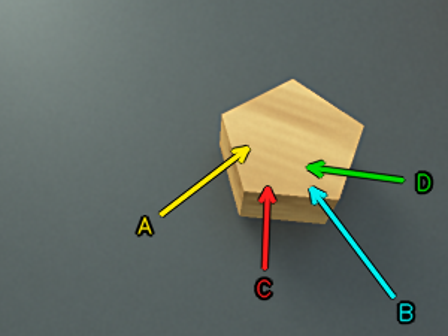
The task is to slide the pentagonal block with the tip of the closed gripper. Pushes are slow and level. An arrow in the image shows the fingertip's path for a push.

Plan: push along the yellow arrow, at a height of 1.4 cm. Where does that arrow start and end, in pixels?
From (161, 213) to (246, 148)

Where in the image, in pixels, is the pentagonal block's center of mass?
(287, 154)

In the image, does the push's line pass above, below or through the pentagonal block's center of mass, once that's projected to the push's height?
Above it

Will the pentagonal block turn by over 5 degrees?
Yes.
